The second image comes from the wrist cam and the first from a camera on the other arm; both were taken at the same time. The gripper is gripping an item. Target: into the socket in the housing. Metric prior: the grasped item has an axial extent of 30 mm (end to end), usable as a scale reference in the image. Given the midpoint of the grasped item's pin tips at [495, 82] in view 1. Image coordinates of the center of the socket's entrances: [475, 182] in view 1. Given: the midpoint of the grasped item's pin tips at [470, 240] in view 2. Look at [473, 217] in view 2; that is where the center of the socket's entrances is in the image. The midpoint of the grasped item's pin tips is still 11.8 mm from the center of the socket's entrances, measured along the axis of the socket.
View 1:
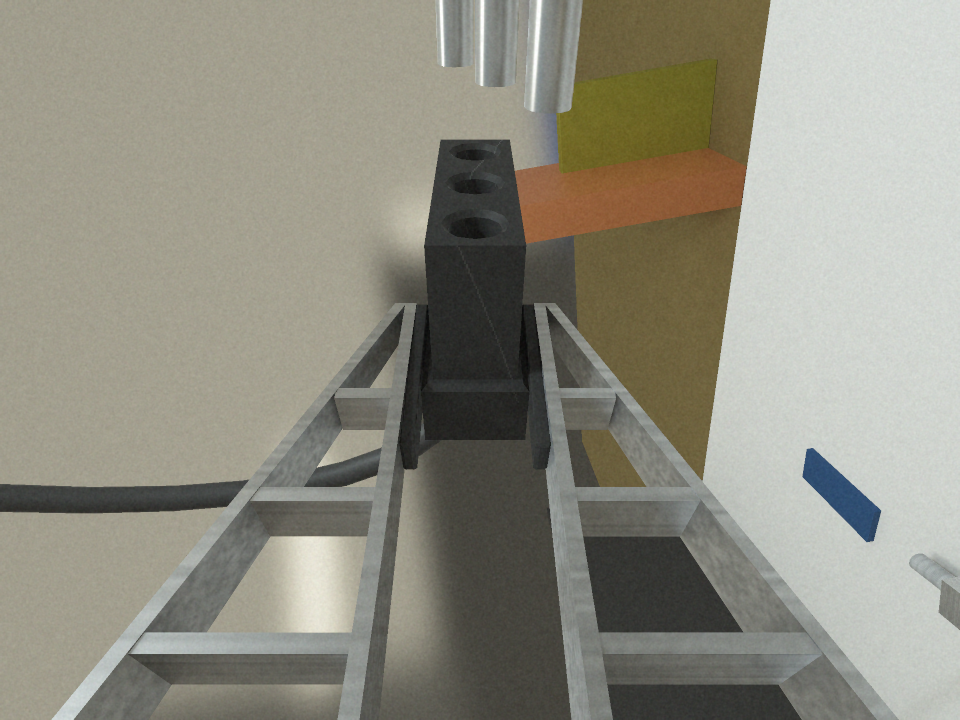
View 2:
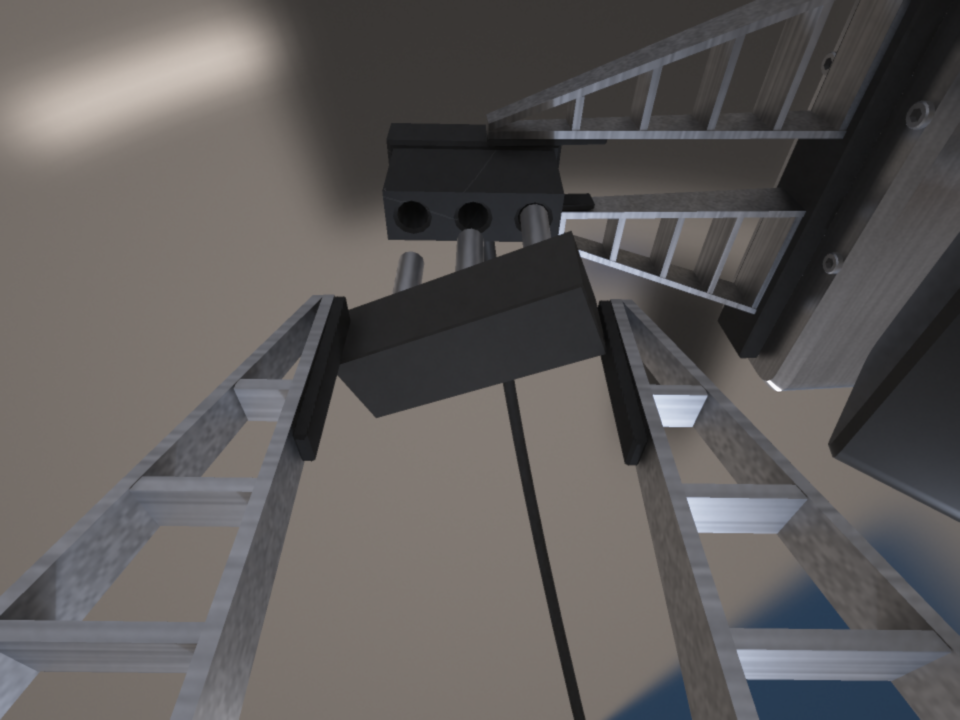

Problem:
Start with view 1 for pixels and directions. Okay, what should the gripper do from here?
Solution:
Turn the item 24.5° clockwise, as seen from its back end. Move the item 2.4 mm to the left. Then push it straight in.
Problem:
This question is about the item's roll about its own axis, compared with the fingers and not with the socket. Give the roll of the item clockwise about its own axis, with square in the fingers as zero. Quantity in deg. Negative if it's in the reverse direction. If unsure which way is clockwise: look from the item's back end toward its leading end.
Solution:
-24.5
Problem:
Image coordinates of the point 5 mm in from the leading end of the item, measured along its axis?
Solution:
[496, 32]
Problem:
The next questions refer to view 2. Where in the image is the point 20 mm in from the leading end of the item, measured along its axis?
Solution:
[467, 312]
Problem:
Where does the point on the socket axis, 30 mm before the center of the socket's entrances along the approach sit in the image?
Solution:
[471, 316]
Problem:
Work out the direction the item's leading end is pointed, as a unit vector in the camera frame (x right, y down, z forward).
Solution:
[0.02, -0.71, 0.71]
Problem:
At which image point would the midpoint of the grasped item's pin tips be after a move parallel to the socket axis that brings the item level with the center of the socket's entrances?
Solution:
[471, 206]
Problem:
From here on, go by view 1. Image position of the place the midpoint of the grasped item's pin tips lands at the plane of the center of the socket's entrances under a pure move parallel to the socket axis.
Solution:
[493, 181]
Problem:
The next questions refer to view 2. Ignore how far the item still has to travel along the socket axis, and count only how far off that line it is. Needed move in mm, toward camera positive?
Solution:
-2.4 mm
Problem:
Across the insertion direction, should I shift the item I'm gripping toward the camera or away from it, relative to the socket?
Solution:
I should shift it away from the camera.
